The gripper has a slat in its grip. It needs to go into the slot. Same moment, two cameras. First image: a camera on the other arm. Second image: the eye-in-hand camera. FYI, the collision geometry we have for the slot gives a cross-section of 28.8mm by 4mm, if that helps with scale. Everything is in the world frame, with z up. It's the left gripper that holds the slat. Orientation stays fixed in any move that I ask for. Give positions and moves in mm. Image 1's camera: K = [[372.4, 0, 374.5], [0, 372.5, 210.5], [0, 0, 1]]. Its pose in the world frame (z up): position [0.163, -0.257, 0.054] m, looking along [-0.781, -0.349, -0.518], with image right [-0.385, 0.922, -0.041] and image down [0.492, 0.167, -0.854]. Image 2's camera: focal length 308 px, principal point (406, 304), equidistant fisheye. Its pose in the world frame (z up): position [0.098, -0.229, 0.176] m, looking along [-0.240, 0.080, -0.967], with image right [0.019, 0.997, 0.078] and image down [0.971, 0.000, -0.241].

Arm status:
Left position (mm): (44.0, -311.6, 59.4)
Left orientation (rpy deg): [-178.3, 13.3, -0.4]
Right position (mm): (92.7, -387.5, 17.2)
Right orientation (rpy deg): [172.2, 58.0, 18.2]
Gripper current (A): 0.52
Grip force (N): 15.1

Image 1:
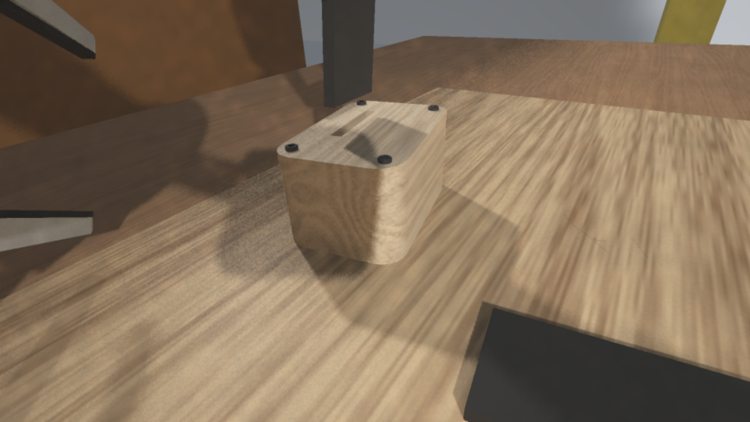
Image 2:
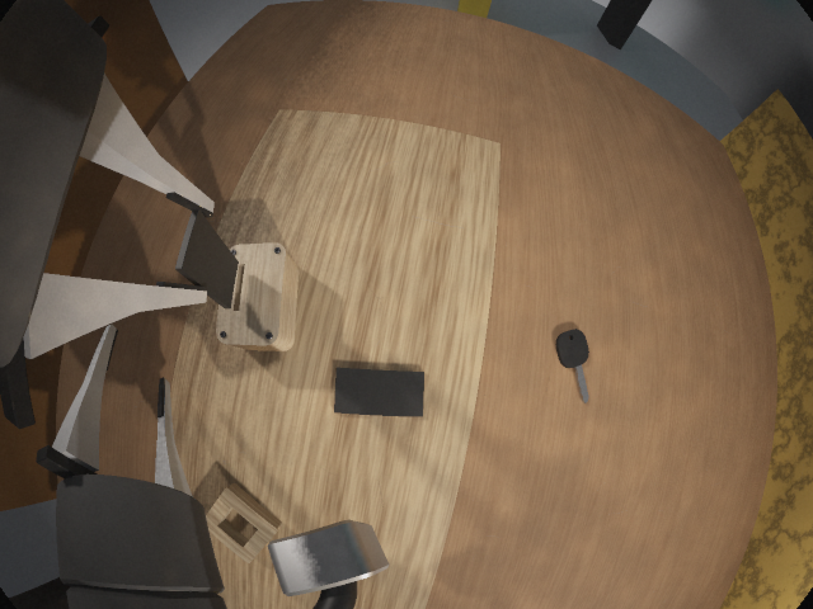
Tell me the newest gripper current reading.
0.52 A
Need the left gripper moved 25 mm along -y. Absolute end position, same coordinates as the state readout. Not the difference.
(44.0, -336.6, 59.4)
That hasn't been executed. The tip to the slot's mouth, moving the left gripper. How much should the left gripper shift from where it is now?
(-1.5, 0.3, -8.6)
